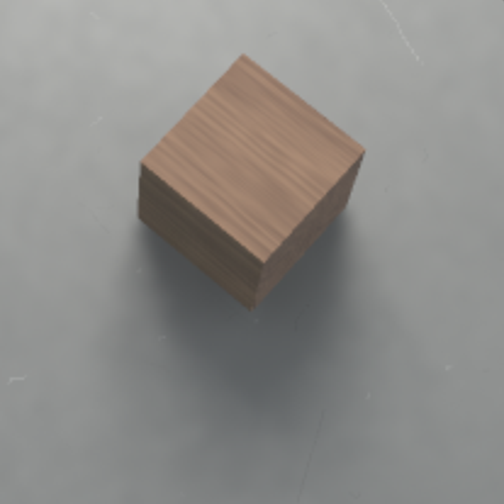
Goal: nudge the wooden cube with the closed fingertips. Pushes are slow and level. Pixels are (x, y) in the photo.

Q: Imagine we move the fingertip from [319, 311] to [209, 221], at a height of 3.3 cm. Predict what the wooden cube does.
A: It slides, and turns clockwise by about 40° (seen from above).

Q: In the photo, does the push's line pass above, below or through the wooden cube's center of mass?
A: Below it

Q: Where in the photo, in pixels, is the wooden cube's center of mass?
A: [247, 184]

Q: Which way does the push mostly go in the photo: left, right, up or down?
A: left
